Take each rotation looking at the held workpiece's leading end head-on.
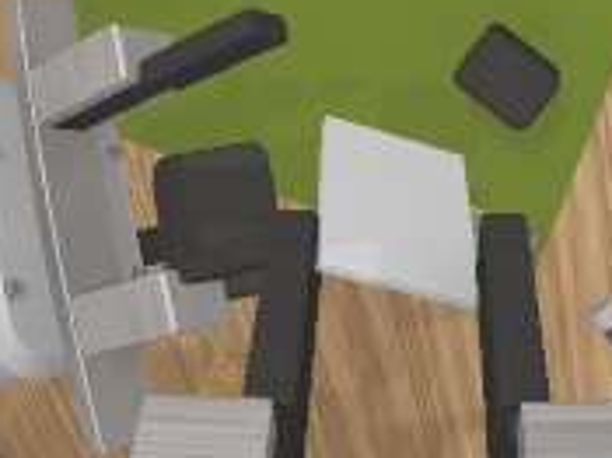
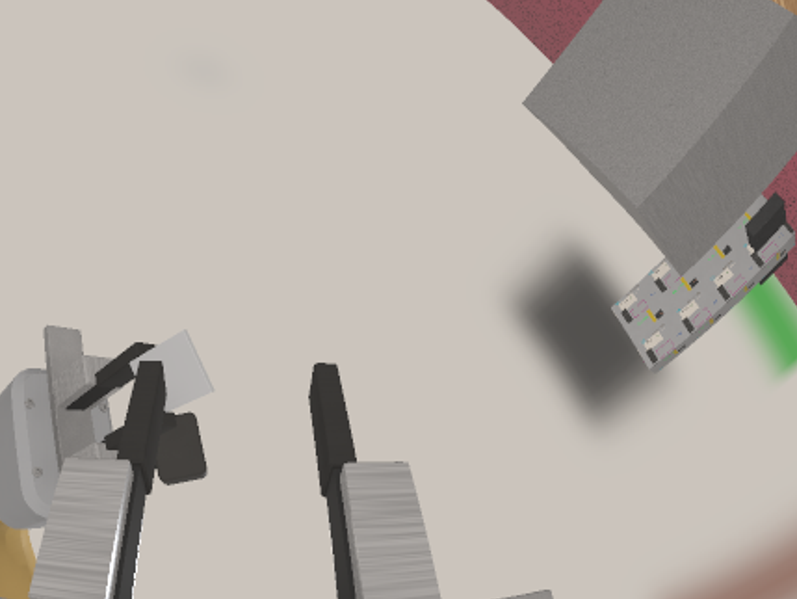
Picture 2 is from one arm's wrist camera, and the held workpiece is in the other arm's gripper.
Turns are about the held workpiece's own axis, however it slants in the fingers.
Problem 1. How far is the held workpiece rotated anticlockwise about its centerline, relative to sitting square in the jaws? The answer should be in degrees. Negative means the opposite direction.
22
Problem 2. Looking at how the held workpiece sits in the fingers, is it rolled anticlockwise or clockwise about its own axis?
anticlockwise
